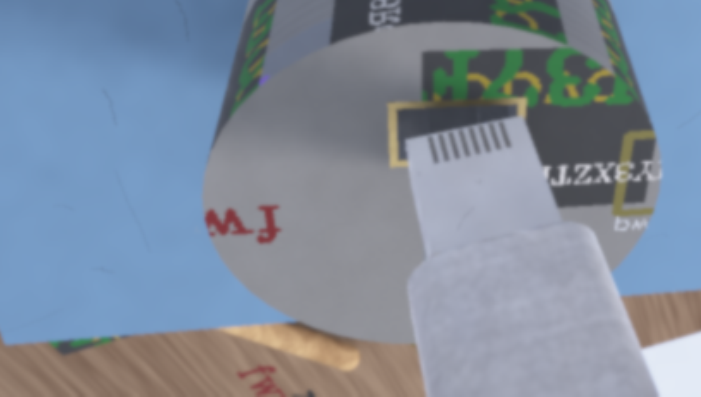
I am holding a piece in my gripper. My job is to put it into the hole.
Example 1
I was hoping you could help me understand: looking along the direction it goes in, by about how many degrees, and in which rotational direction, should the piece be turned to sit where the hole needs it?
4.2° clockwise

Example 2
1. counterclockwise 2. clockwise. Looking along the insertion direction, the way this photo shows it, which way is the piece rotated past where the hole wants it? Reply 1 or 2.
1

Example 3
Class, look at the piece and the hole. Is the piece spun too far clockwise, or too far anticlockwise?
anticlockwise

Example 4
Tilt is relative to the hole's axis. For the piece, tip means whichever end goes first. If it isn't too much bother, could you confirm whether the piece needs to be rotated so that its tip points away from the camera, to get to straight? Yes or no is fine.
Yes

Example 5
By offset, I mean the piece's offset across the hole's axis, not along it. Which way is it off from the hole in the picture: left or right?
Right

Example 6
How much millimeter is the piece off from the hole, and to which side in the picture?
1 mm to the right

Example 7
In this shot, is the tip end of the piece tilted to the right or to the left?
It's tilted to the left.
